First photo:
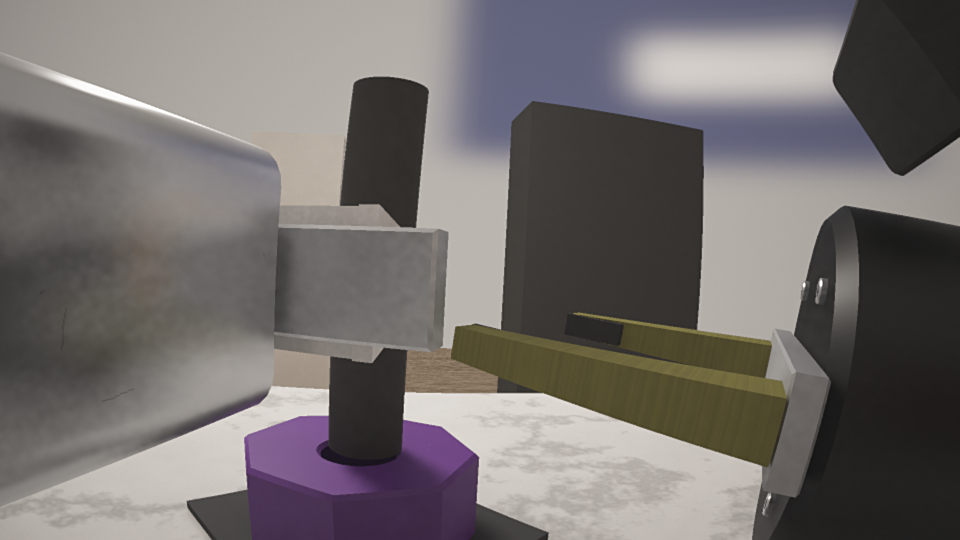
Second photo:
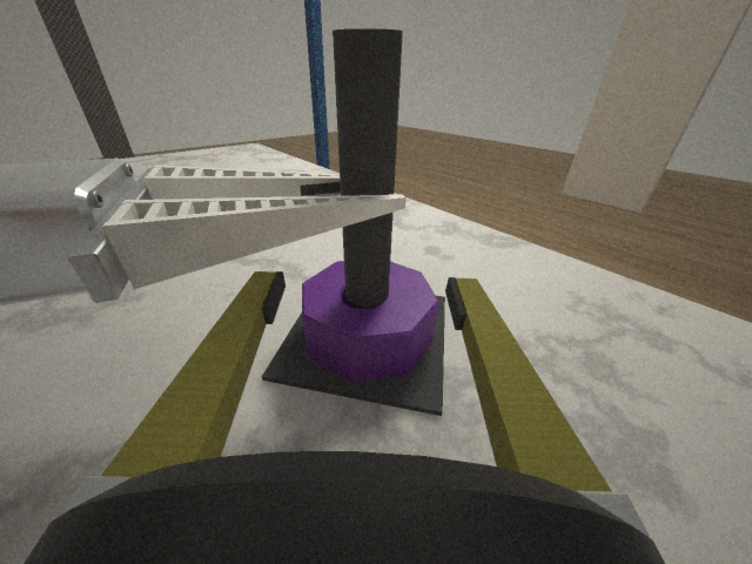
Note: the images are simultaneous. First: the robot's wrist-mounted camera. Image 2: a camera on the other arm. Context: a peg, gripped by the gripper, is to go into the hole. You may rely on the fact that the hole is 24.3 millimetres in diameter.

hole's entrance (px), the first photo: (358, 450)
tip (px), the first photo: (365, 445)
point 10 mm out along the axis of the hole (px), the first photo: (358, 420)
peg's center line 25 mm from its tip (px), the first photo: (367, 369)
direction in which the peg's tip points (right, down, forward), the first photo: [-0.08, 1.00, 0.03]
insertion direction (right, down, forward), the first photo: [-0.05, 1.00, 0.01]
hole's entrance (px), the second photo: (363, 293)
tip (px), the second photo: (367, 292)
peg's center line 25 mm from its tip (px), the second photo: (367, 252)
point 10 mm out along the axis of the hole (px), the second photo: (363, 278)
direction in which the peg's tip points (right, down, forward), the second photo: [0.00, 0.81, 0.58]
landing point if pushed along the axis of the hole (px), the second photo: (367, 294)
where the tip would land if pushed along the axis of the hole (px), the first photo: (365, 449)
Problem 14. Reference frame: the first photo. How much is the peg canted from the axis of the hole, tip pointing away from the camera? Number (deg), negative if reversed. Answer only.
2
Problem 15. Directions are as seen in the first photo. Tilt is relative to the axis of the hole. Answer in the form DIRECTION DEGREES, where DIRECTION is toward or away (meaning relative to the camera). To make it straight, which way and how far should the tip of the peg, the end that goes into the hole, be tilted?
toward 2
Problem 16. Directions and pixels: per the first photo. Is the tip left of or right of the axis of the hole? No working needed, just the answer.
right
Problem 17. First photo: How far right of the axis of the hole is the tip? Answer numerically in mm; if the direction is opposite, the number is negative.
2.1
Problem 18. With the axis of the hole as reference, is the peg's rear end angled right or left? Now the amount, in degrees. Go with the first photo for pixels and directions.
1 degree right
